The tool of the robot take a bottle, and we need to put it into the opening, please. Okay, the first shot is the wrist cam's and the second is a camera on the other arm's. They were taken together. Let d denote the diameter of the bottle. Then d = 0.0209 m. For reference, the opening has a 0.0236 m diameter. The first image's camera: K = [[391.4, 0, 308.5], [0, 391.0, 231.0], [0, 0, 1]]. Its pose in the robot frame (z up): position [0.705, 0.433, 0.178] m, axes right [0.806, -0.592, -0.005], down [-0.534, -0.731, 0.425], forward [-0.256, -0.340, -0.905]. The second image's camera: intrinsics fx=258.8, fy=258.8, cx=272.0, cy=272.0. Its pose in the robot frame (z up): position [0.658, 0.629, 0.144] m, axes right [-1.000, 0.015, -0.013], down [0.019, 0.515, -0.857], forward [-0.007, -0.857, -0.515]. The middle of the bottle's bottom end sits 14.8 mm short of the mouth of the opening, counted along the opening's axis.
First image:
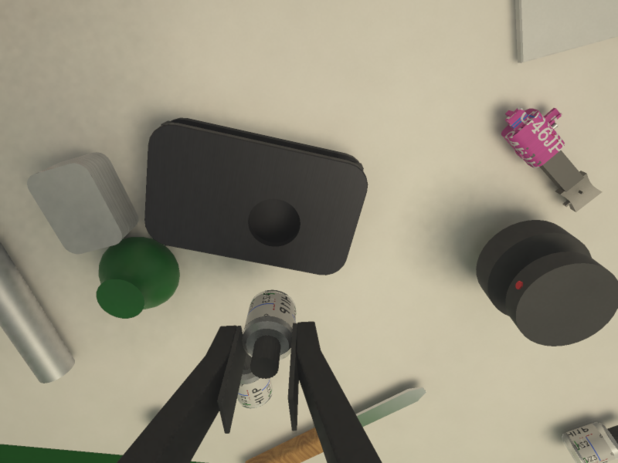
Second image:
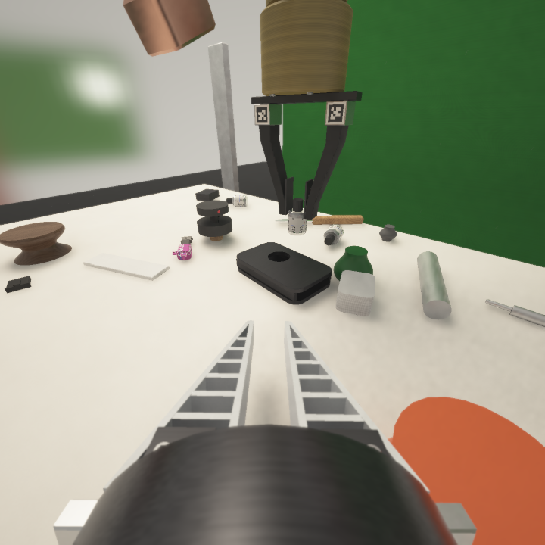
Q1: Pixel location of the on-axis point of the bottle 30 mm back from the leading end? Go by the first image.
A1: [266, 353]
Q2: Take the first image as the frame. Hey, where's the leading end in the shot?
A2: [273, 306]
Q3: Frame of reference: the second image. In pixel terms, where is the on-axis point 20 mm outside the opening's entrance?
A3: [279, 239]
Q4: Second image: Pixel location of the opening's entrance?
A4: [279, 256]
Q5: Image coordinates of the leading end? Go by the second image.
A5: [296, 232]
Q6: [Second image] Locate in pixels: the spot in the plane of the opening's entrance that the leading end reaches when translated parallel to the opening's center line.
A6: [296, 244]
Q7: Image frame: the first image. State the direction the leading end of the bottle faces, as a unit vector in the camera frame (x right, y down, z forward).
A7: [0.01, -0.43, 0.90]
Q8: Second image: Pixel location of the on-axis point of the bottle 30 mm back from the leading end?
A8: [297, 206]
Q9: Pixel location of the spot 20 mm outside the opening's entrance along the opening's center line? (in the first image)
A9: [270, 243]
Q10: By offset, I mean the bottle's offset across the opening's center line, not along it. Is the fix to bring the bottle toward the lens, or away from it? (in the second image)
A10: Toward the lens, 29.3 mm.
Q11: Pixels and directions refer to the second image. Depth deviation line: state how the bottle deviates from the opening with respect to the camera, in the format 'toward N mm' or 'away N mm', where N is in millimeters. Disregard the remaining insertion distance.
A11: away 29.3 mm
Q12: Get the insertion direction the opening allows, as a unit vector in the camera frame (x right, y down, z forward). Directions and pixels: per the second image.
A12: [0.01, 0.86, 0.51]
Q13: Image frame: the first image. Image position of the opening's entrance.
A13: [274, 223]
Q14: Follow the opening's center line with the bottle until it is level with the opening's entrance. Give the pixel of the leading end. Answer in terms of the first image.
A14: [275, 288]
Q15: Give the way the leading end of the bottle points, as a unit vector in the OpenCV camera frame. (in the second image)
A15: [0.01, 0.86, 0.51]
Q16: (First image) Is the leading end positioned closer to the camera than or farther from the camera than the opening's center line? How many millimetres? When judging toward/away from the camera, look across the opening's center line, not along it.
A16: Farther, 34.3 mm
